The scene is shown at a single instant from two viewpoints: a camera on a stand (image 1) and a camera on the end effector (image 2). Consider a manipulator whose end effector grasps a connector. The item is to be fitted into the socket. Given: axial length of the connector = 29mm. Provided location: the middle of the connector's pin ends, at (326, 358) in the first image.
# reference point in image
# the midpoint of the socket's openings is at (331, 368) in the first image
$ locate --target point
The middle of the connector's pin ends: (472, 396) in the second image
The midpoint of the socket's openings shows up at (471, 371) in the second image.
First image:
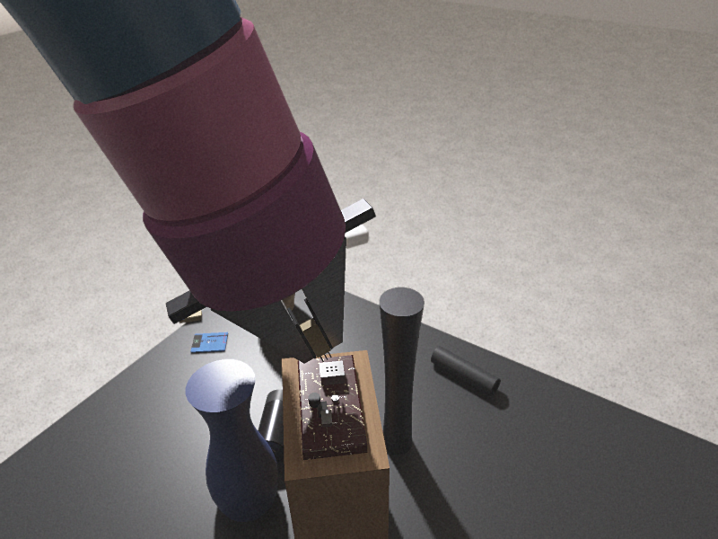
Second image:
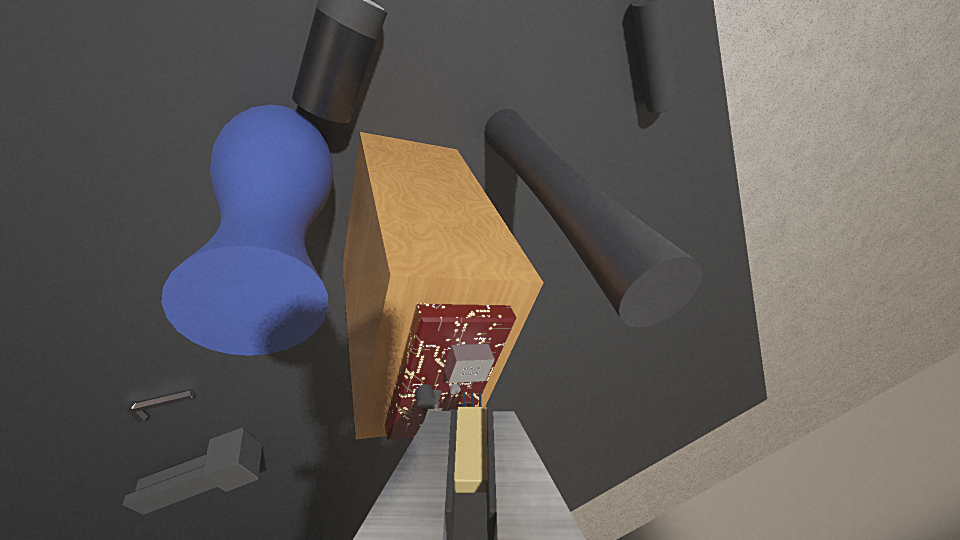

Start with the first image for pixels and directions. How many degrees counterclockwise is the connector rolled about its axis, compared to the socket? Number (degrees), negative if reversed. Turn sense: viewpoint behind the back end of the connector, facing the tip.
+15
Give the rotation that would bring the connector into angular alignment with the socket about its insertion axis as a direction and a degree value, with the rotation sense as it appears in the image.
clockwise 15 deg
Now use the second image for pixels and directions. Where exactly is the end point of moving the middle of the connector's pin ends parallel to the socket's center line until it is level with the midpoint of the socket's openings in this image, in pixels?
(464, 372)
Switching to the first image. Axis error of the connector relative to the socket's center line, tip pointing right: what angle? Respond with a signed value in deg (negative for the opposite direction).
+17
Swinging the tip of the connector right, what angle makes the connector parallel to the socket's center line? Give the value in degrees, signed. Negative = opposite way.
-17
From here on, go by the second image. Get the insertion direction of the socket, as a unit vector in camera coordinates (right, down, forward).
[-0.29, -0.60, 0.74]
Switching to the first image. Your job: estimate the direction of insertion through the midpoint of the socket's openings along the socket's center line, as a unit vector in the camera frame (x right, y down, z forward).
[0.02, 0.80, 0.60]
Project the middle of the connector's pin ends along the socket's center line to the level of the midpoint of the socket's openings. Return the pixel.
(327, 369)
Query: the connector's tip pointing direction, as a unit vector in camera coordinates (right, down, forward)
[0.31, 0.73, 0.61]
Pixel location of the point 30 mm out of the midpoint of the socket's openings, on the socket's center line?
(329, 330)
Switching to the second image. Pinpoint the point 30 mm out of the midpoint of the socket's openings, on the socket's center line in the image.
(501, 455)
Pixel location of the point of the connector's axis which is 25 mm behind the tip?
(471, 473)
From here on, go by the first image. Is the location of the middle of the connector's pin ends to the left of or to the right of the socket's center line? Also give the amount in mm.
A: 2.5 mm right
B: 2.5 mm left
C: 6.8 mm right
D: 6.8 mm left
B
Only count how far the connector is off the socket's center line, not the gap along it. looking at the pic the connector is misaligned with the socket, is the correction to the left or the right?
to the right
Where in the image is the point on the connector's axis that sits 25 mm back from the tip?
(310, 328)
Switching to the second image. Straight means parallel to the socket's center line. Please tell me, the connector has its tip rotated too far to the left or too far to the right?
Too far to the right.
